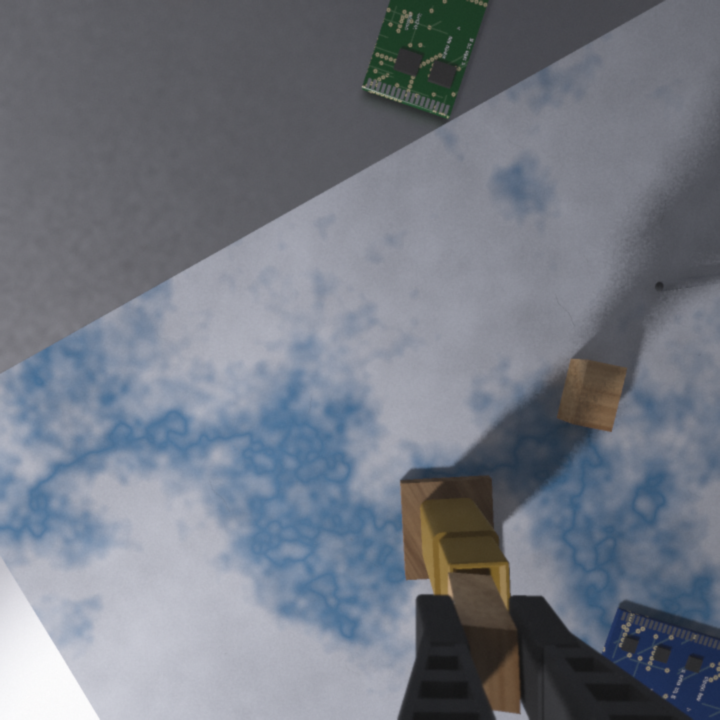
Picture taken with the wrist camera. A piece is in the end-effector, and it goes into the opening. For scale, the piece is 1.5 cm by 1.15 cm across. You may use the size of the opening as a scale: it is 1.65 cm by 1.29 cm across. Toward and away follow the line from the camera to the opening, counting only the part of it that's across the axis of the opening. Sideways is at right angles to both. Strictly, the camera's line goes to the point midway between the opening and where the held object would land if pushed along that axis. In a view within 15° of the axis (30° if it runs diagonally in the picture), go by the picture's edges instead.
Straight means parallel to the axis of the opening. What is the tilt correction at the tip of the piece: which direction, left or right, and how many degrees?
Left, 3°

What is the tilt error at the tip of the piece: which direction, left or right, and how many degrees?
Right, 3°

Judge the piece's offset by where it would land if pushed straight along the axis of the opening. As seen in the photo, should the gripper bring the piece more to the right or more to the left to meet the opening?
It should bring it more to the right.

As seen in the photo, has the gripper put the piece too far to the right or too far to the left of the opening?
It has put it too far to the left.

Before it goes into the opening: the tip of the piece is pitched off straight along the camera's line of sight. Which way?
Away from the lens

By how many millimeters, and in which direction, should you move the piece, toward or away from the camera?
7.1 mm away from the camera

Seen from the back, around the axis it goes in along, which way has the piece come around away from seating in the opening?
Clockwise

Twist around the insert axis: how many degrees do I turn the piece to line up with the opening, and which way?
3°, counterclockwise

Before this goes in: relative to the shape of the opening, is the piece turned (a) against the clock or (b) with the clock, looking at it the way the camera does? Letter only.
b
